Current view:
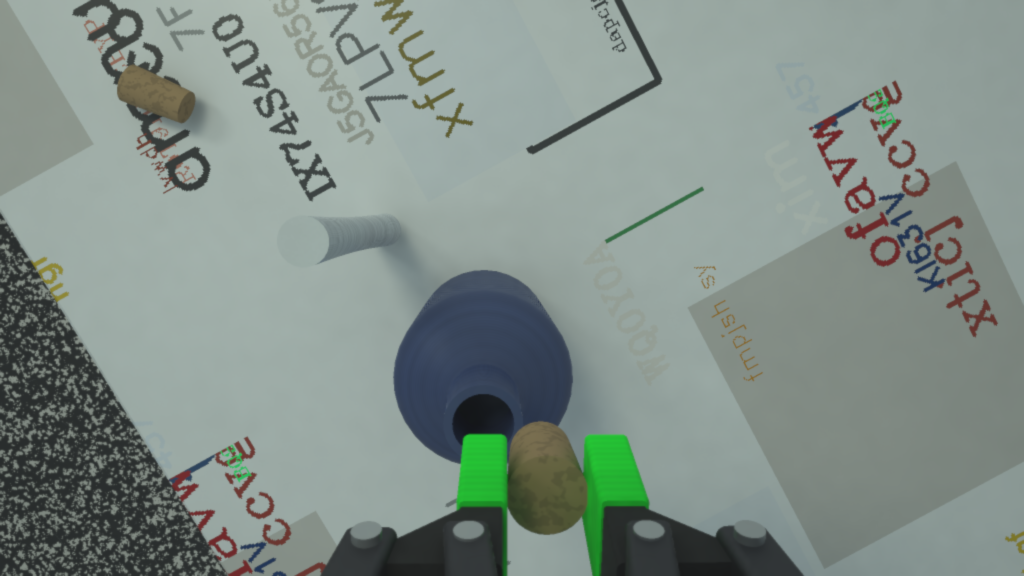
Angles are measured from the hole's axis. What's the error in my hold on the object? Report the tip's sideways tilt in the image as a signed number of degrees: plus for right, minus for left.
2°

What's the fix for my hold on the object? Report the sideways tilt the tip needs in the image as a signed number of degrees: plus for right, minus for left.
-2°

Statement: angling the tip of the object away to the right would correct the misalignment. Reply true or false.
false

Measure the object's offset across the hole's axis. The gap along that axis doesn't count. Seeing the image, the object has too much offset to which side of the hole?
The right

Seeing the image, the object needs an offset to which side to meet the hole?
The left

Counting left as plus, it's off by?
-12 mm
